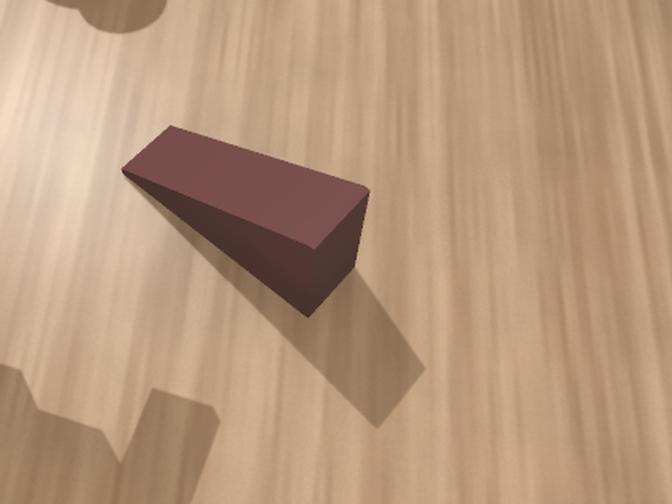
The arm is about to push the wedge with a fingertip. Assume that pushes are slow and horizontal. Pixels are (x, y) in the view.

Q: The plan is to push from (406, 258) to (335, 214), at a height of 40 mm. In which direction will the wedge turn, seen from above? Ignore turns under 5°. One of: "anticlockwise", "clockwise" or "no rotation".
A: no rotation
